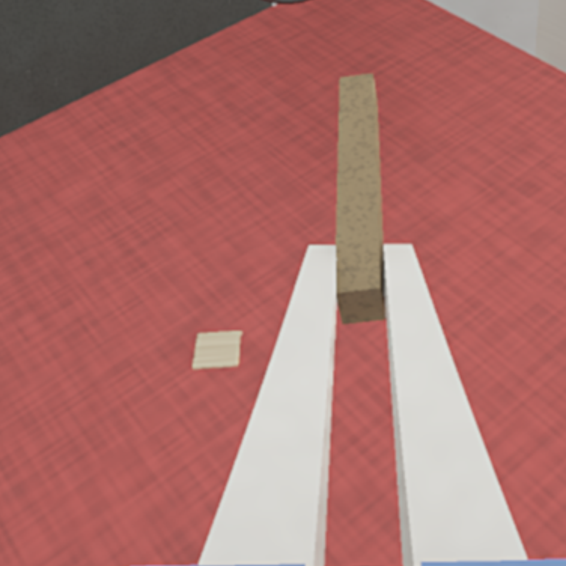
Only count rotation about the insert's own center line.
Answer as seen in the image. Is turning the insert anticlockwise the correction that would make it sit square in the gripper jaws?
no

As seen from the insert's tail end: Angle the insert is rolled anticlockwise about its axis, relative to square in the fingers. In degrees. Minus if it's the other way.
8

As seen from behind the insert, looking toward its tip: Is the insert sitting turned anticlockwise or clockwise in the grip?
anticlockwise

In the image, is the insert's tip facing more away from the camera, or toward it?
away
